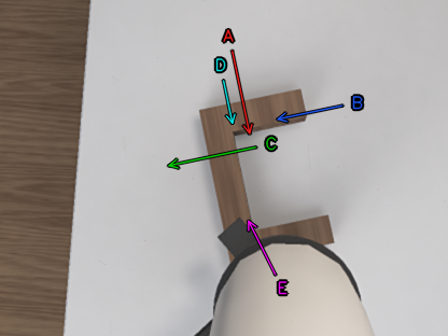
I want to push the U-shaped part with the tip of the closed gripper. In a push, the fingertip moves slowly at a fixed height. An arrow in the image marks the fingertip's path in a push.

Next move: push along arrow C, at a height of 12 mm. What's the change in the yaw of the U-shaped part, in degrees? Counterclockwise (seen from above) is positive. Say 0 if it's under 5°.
38
